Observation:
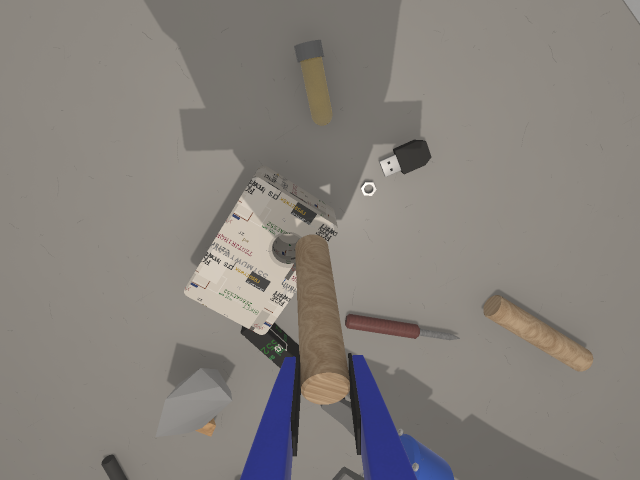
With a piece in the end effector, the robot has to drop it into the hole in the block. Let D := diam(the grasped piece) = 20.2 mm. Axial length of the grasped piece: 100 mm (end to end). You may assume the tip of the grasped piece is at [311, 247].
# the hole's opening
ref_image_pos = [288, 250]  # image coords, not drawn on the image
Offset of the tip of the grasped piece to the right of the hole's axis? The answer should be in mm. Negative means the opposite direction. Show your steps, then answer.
Tip at [311, 247], hole at [288, 250]
Gap along the axis ≈ 14.2 mm
Pushed straight in, it lands at [311, 238]
Its miss has a component of 22.7 px to the right
Scale that way ≈ 1.54 px/mm
Offset = 22.7 / 1.54 = 14.7 mm
Answer: 14.7
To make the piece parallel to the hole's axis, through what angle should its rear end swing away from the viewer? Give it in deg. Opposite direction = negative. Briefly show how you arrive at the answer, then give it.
Tip at [311, 247]
50 mm back along its center line: [317, 304]
If it were straight, that would be at [312, 285]
The difference has a component of 20.2 px away from the viewer
At about 1.78 px/mm, that's 20.2 / 1.78 = 11.3 mm
Its rear end leans asin(11.3 / 50) = 13° that way, so its tip points toward the viewer
Answer: -13
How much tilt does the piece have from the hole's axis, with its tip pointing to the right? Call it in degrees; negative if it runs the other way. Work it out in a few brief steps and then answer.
Tip at [311, 247]
50 mm back along its center line: [317, 304]
If it were straight, that would be at [312, 285]
The difference has a component of 6.9 px to the right
At about 2.0 px/mm, that's 6.9 / 2.0 = 3.4 mm
Its rear end leans asin(3.4 / 50) = 4° that way, so its tip points to the left
Answer: -4
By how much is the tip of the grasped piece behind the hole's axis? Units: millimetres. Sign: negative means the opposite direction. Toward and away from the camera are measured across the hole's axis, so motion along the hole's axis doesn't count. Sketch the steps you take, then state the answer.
Tip at [311, 247], hole at [288, 250]
Gap along the axis ≈ 14.2 mm
Pushed straight in, it lands at [311, 238]
Its miss has a component of 12.8 px toward the viewer
Scale that way ≈ 1.43 px/mm
Offset = 12.8 / 1.43 = 9.0 mm
Answer: -9.0
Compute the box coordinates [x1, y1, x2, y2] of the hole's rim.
[271, 234, 304, 265]
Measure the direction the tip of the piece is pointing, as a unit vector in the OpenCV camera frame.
[-0.07, -0.55, 0.83]
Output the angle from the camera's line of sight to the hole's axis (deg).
23 deg
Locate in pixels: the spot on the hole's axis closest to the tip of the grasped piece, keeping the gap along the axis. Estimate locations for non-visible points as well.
[286, 258]
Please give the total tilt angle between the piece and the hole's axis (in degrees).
14 deg
